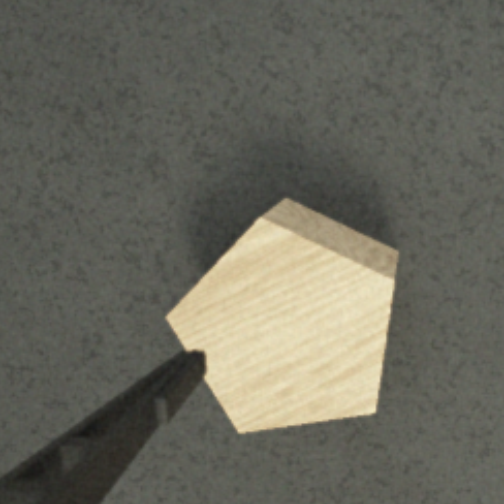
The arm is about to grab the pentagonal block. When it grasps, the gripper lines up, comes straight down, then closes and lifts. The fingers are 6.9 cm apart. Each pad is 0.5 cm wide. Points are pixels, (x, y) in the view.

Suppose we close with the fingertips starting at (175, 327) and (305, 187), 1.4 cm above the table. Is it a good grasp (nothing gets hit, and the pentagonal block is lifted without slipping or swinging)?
Yes
